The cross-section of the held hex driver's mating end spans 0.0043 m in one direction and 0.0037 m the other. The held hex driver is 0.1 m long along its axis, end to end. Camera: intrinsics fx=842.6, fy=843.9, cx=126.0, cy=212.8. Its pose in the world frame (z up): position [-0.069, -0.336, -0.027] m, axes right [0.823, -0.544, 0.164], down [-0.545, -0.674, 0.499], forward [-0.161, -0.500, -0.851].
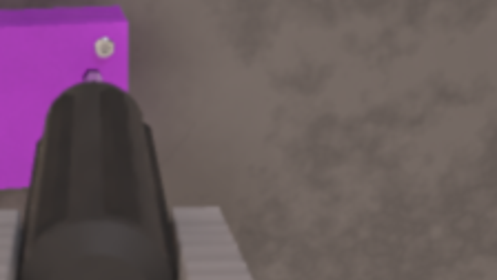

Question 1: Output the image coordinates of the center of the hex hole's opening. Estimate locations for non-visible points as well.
(92, 77)
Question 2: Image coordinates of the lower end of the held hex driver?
(93, 79)
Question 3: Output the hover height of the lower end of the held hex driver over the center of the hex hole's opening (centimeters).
0.17 cm
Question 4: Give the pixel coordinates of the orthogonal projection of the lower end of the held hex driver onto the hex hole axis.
(93, 80)
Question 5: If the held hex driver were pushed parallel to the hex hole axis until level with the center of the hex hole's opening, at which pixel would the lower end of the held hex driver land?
(92, 76)
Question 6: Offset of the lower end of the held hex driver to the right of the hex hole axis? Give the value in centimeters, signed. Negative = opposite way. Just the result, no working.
0.02
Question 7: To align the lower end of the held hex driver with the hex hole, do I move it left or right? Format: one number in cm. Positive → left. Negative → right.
0.02
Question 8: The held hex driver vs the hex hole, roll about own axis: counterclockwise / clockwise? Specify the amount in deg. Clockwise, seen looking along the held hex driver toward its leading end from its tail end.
Unclear from this view: somewhere between 14.0° clockwise and 17.0° counterclockwise. I'd look again from closer, or from another side.
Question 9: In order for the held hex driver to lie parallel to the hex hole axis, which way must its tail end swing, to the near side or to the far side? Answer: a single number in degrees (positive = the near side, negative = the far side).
-7.5
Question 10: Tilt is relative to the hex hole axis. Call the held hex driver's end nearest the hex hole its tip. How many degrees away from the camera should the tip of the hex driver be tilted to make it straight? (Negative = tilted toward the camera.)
-7.5°
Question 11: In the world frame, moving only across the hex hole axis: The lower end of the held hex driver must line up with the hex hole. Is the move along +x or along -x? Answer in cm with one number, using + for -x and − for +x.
0.02
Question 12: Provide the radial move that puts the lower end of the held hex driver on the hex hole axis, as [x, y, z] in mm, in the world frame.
[-0.2, -0.1, 0.0]
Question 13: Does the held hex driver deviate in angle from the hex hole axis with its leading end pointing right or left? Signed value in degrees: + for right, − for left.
5.1
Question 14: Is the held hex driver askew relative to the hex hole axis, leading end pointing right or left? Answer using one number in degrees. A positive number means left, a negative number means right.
-5.1
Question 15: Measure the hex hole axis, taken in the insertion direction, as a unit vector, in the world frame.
[0.00, 0.00, -1.00]
